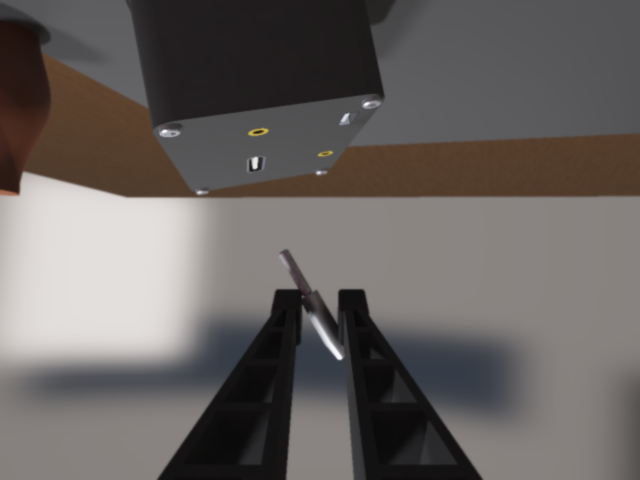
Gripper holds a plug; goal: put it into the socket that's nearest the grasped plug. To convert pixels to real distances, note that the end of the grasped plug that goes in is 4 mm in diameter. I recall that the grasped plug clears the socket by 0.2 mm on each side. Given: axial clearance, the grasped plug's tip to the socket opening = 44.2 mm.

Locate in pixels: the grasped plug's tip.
(282,251)
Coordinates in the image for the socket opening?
(258,132)
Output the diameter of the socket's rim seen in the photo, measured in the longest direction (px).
12
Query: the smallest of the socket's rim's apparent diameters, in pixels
4
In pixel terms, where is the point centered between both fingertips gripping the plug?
(320,306)
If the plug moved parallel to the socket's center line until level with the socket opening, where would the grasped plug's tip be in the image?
(259,131)
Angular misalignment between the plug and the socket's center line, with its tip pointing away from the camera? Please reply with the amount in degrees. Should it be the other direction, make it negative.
0
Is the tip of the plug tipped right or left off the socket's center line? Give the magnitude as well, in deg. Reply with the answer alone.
19 degrees left
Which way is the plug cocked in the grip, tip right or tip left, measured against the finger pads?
Left
